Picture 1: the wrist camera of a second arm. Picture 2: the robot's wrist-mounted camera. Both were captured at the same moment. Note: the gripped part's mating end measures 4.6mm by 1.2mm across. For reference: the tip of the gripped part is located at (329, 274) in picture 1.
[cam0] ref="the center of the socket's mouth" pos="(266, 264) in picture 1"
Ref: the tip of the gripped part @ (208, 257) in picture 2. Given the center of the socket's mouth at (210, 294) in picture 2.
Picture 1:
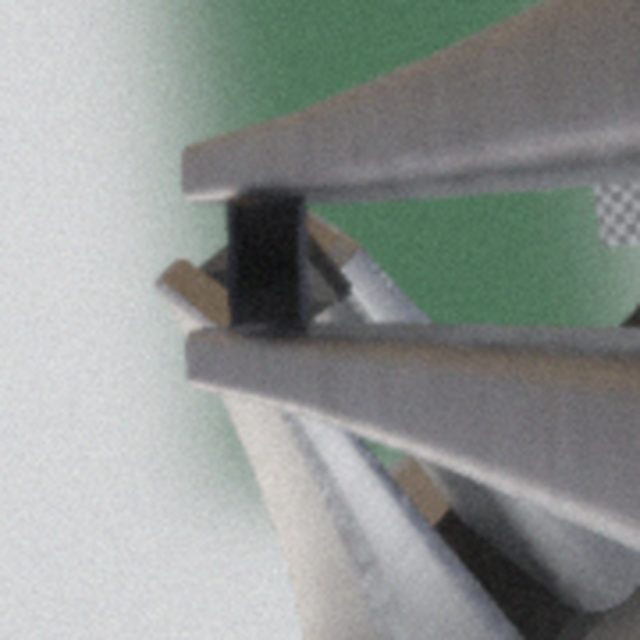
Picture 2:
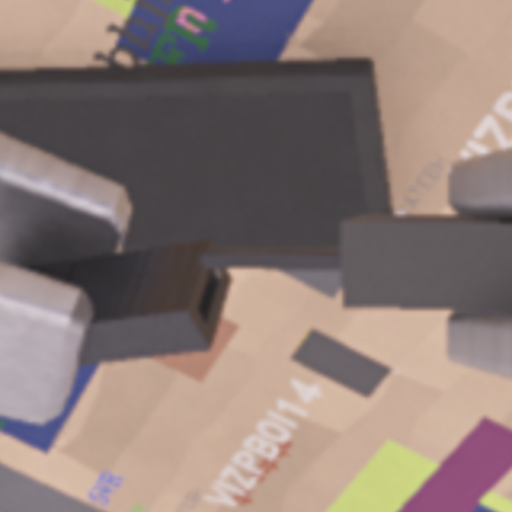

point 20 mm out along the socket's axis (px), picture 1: (265, 264)
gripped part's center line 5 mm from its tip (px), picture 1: (315, 275)
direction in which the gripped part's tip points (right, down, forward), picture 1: [0.04, -0.01, -1.00]
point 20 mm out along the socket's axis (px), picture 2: (441, 262)
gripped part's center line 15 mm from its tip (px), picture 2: (393, 260)
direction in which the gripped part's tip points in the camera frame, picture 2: [-0.97, -0.02, 0.25]
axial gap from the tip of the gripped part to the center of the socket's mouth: 2.2 mm
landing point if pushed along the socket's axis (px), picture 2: (184, 261)
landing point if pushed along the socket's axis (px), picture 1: (330, 274)
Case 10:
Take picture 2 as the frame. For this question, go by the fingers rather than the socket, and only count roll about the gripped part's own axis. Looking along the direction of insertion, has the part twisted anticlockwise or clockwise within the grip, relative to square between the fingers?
anticlockwise
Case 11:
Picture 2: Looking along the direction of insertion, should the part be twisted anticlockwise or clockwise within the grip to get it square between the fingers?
clockwise
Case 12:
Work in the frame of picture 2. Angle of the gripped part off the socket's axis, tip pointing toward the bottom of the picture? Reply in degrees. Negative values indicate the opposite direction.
-8.5
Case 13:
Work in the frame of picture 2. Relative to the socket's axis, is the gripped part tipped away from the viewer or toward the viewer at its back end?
away
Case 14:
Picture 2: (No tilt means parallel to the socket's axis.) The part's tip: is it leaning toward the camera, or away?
toward
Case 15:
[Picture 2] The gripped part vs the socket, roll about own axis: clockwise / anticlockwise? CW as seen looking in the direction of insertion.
clockwise
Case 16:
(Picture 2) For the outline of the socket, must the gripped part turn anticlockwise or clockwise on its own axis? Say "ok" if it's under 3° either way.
anticlockwise
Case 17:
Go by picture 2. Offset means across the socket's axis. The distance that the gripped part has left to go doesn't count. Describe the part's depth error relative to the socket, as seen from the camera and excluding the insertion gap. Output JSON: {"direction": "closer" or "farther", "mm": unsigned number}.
{"direction": "closer", "mm": 3.9}
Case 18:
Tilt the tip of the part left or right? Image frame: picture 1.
Left
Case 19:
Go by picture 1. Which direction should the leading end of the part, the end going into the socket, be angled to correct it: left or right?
left
